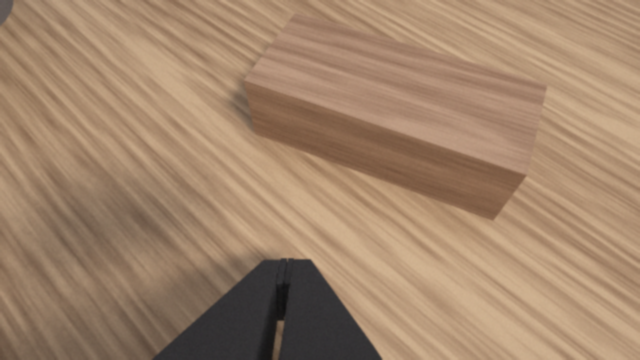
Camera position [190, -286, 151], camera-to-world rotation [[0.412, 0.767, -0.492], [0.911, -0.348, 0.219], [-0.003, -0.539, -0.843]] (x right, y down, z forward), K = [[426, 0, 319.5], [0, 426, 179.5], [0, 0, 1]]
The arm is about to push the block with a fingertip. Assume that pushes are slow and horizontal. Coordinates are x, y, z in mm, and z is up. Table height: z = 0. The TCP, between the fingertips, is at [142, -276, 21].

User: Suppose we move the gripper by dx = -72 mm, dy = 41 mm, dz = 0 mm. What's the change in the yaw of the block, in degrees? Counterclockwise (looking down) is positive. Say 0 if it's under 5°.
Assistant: -24
